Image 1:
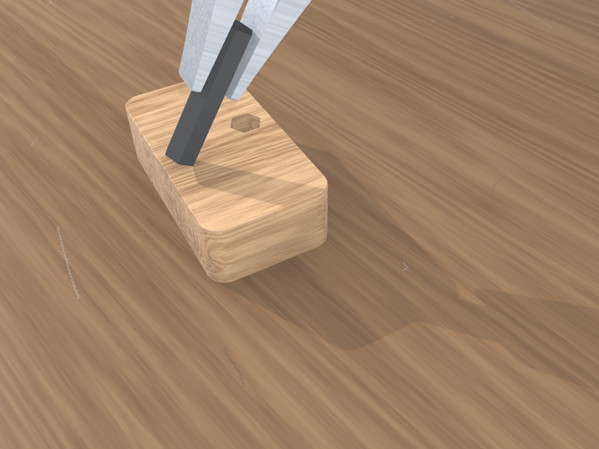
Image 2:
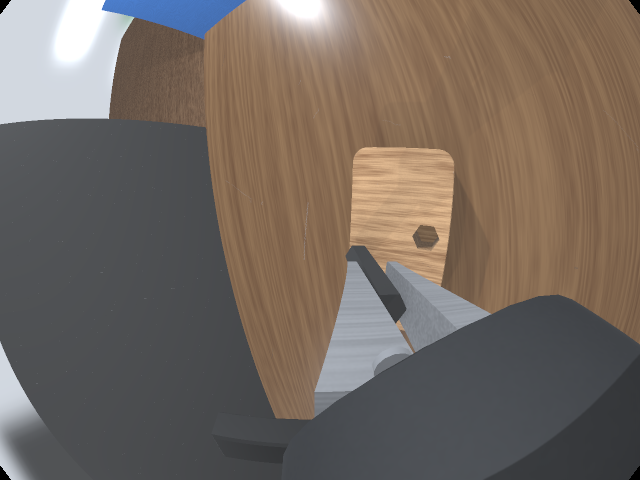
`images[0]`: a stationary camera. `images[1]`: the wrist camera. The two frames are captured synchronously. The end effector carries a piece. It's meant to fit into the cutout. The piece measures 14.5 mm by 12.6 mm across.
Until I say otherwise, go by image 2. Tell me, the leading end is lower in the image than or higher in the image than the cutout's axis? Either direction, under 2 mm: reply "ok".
lower
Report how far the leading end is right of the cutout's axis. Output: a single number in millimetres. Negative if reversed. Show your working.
Leading end at (357, 256), cutout at (425, 237)
Gap along the axis ≈ 4.8 mm
Pushed straight in, it lands at (360, 254)
Its miss has a component of 64.6 px left
Scale that way ≈ 1.72 px/mm
Offset = 64.6 / 1.72 = 37.6 mm
So: -37.6
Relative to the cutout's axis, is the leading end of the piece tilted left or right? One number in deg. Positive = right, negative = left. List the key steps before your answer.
Leading end at (357, 256)
50 mm back along its center line: (379, 296)
If it were straight, that would be at (314, 286)
The difference has a component of 60.7 px right
At about 2.4 px/mm, that's 60.7 / 2.4 = 25.3 mm
Its rear end leans asin(25.3 / 50) = 30° that way, so its leading end points left
So: -30
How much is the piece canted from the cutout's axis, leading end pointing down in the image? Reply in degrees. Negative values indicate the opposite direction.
-2
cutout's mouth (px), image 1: (245, 122)
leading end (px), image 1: (180, 156)
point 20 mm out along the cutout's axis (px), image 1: (242, 85)
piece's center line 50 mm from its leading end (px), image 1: (226, 51)
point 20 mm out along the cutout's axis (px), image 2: (422, 245)
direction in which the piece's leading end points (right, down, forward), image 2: [-0.03, -0.25, 0.97]
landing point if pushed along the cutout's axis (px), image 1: (181, 165)
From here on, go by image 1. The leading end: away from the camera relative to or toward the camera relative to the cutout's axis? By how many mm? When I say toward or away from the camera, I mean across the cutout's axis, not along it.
toward, 25.8 mm
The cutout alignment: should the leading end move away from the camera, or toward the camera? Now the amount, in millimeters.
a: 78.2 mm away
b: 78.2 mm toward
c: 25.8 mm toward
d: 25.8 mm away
d
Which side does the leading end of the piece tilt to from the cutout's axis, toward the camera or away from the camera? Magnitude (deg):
toward, 9°
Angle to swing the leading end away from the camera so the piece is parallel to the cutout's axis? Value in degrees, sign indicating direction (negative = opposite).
9
